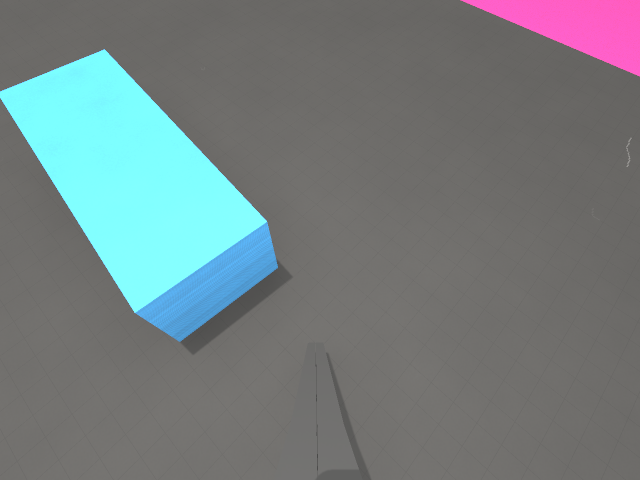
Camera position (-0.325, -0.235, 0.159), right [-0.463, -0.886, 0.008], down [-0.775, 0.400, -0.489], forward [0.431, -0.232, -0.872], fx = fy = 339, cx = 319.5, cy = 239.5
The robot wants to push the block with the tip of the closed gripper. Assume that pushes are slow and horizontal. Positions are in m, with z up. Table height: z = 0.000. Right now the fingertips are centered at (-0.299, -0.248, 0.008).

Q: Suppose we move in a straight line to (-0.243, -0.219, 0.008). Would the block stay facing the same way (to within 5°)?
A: Yes
